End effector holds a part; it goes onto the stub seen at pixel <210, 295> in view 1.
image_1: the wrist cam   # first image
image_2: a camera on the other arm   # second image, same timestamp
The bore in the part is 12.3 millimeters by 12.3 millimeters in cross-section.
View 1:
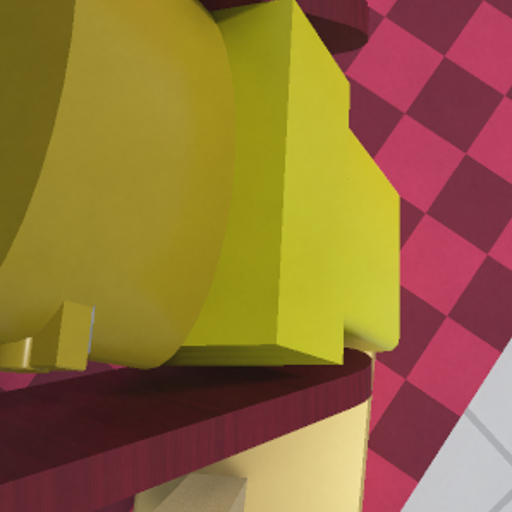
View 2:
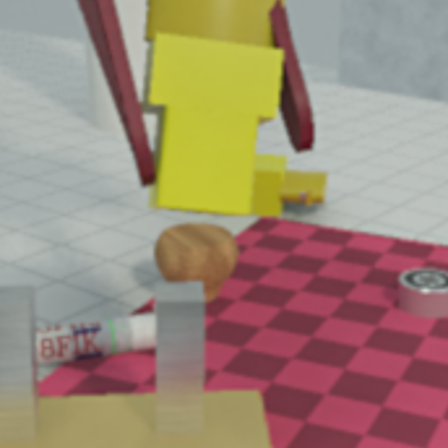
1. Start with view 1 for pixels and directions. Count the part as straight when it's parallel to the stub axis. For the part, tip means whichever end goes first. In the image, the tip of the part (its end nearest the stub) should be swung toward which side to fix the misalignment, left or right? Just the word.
left
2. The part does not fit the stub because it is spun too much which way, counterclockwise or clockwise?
counterclockwise
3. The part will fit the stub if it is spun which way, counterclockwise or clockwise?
clockwise
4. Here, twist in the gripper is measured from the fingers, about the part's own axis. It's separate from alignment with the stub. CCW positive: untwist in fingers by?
-4°
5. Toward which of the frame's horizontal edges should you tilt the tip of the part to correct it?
Toward the top edge
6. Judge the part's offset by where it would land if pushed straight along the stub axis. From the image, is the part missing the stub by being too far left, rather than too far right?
No
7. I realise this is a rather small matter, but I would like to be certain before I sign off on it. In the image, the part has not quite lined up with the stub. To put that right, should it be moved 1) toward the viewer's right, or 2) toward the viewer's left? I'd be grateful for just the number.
2
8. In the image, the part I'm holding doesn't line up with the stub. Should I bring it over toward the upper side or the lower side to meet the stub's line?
lower
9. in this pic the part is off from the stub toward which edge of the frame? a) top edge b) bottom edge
a
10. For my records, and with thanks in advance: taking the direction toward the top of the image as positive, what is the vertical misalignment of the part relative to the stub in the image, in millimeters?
+1.7 mm
